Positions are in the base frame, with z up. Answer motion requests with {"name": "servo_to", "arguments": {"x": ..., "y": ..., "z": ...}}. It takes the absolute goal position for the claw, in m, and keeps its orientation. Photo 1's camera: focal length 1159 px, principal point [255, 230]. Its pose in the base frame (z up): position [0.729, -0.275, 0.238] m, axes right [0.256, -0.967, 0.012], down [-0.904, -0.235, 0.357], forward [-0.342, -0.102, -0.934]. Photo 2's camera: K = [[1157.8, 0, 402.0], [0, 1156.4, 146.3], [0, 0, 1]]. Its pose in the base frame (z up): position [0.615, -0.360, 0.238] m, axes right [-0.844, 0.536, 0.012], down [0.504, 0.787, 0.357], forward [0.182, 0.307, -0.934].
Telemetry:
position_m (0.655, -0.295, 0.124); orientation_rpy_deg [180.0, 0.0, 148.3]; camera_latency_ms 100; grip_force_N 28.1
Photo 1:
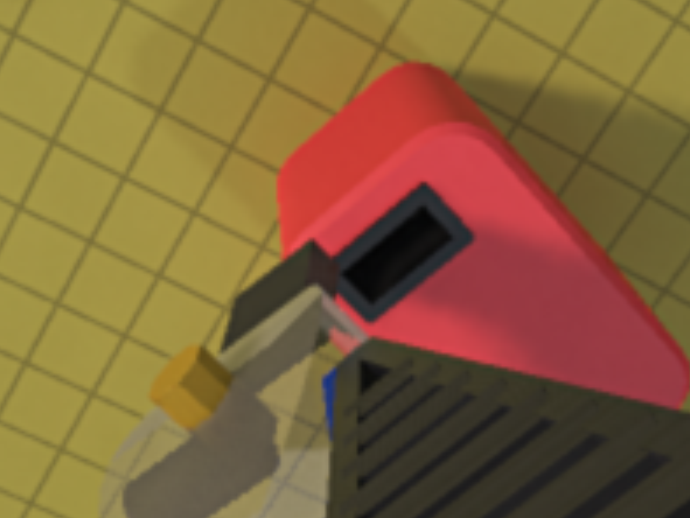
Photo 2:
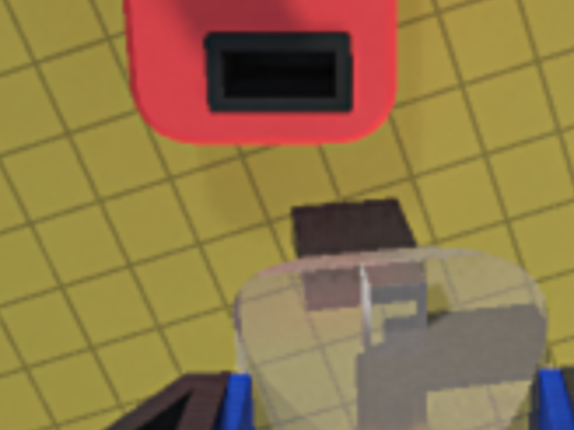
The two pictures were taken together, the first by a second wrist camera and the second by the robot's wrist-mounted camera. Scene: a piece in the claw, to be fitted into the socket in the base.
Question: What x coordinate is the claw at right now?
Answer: 0.655
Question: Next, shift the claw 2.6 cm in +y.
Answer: {"name": "servo_to", "arguments": {"x": 0.655, "y": -0.269, "z": 0.124}}
